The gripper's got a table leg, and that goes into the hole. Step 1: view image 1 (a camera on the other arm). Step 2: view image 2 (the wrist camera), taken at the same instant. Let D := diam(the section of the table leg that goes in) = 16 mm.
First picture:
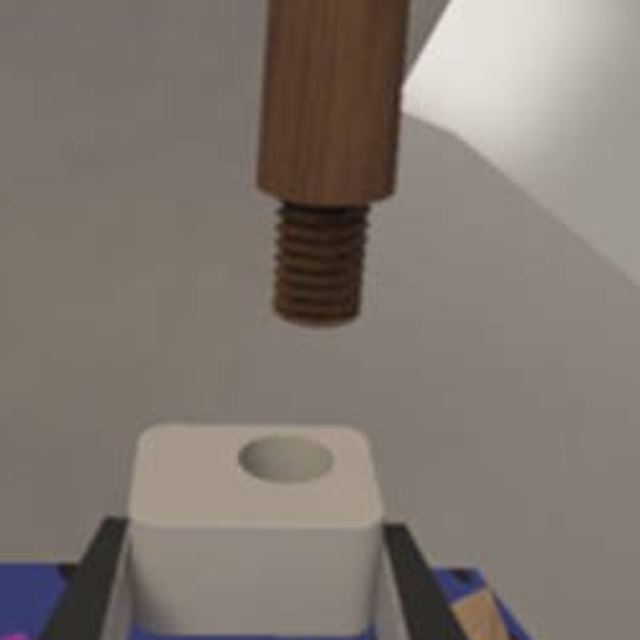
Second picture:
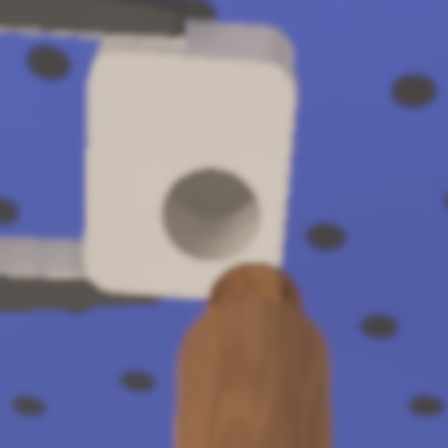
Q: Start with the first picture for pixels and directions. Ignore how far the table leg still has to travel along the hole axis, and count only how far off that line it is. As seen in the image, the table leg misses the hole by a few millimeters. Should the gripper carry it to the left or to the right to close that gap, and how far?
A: To the left, 4 mm
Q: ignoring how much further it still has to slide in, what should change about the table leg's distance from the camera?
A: make it closer
